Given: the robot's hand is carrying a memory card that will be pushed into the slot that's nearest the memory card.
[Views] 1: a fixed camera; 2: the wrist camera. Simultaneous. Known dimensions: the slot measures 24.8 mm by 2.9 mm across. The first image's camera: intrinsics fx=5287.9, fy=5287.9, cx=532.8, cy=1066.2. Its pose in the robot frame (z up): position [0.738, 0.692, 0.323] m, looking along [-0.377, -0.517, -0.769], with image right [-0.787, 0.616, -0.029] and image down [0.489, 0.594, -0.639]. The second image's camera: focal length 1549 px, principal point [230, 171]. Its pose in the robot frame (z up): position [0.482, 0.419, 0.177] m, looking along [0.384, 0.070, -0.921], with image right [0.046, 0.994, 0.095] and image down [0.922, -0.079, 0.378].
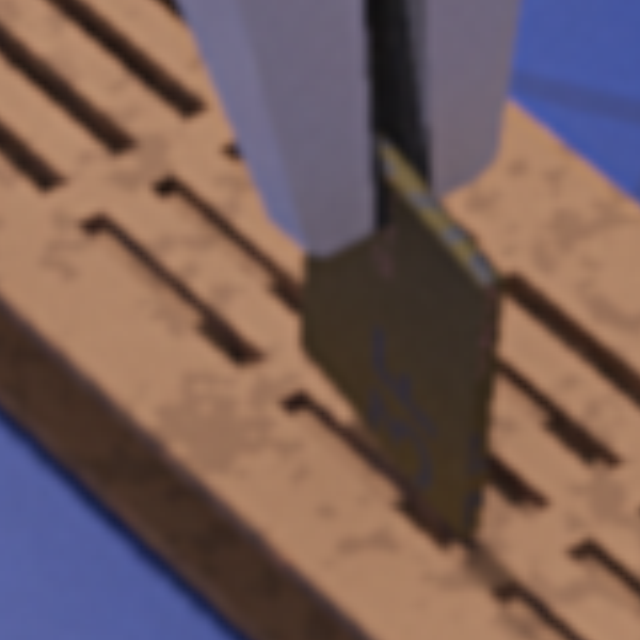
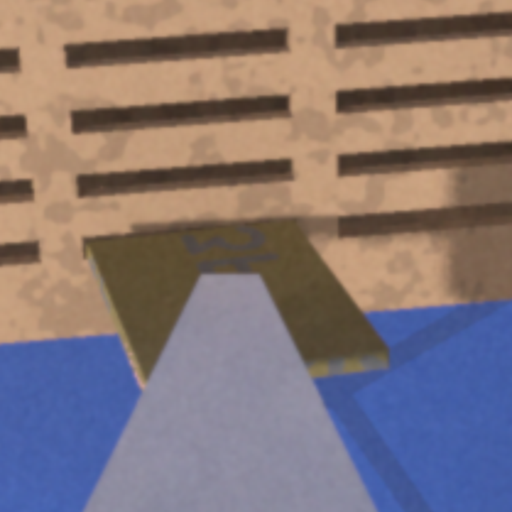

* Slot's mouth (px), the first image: [376, 473]
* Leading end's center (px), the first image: [389, 439]
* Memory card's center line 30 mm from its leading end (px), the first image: [406, 197]
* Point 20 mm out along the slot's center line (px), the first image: [363, 293]
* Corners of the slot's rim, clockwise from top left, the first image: [274, 402], [302, 387], [480, 545], [453, 561]
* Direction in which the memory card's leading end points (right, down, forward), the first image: [-0.07, 0.53, 0.84]
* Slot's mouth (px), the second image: [190, 239]
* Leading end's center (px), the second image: [191, 238]
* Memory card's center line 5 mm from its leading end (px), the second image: [202, 256]
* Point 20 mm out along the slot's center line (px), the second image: [203, 320]
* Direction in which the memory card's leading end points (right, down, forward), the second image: [-0.26, -0.36, 0.90]
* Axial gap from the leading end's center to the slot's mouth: 3 mm
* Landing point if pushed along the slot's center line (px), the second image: [189, 227]
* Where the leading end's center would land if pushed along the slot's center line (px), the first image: [390, 465]

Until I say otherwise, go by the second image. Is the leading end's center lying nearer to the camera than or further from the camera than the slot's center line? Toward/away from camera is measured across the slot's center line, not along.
Nearer

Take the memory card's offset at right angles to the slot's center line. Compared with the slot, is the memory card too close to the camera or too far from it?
Too close

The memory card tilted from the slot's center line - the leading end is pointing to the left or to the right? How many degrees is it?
Left, 9°

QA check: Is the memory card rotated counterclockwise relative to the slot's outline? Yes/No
No

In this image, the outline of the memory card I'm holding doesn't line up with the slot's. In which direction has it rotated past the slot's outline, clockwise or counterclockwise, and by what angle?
Clockwise, 3°.

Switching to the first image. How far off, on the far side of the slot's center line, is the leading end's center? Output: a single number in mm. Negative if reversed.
+1
